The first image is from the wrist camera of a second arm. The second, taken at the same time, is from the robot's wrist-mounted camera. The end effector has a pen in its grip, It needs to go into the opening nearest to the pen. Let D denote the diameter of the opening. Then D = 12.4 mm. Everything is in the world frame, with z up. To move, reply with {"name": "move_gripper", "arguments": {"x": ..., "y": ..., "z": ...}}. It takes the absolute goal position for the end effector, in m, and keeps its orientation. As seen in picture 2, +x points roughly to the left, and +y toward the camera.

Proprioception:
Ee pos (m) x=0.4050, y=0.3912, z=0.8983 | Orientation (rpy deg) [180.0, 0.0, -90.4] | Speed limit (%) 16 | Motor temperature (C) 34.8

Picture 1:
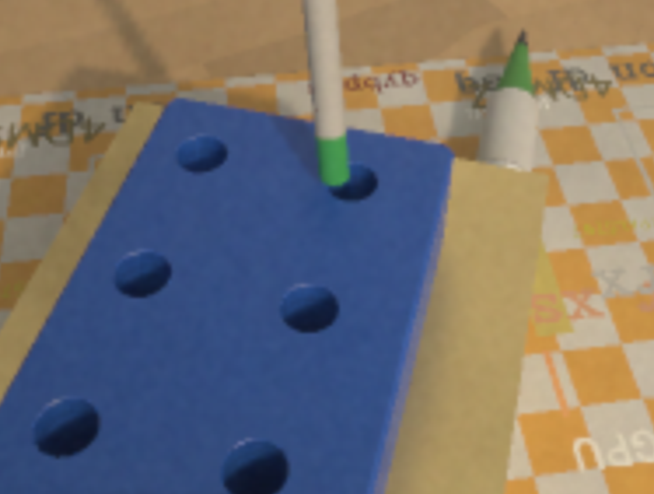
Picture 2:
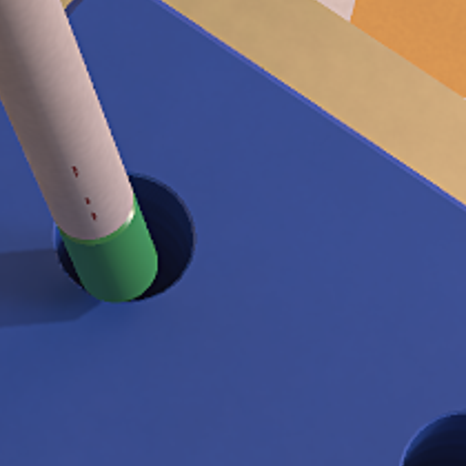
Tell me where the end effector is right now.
x=0.4050, y=0.3912, z=0.8983

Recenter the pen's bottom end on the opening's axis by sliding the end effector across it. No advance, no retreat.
{"name": "move_gripper", "arguments": {"x": 0.4048, "y": 0.3870, "z": 0.8983}}
